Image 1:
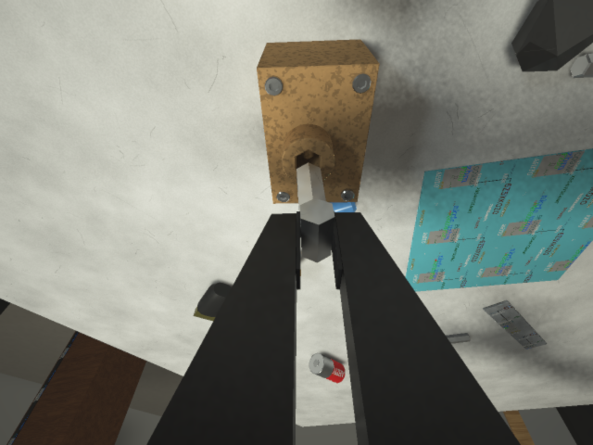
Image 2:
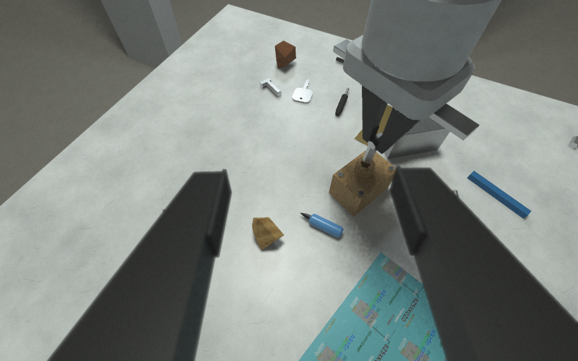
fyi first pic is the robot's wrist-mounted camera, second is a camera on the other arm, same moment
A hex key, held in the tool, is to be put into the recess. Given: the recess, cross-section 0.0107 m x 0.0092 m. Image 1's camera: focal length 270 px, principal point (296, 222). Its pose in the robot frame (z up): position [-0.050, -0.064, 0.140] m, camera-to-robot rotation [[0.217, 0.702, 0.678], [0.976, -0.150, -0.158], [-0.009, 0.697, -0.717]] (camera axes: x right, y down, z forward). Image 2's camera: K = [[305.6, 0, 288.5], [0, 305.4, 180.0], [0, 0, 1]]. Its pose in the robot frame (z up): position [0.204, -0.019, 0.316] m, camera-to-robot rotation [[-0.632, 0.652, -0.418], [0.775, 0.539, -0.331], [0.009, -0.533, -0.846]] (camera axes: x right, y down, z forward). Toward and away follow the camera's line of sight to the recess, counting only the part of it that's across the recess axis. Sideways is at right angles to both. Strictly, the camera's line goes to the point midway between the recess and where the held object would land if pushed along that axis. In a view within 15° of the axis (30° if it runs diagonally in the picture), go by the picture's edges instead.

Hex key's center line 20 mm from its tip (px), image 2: (371, 149)
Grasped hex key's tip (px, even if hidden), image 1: (308, 173)
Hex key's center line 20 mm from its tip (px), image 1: (312, 211)
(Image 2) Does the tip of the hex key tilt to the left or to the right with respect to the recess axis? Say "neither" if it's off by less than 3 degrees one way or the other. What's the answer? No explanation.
neither
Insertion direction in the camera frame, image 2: [-0.01, 0.53, 0.85]
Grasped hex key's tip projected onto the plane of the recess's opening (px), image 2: (365, 163)
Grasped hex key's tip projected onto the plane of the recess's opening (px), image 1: (307, 163)
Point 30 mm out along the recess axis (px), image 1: (310, 217)
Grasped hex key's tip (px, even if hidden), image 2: (366, 160)
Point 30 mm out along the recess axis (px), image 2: (372, 146)
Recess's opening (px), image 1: (308, 163)
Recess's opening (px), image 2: (365, 163)
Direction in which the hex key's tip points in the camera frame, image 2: [-0.01, 0.48, 0.88]
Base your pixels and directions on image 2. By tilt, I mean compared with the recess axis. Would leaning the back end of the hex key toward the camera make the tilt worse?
Yes
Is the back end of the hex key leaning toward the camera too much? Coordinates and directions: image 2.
Yes
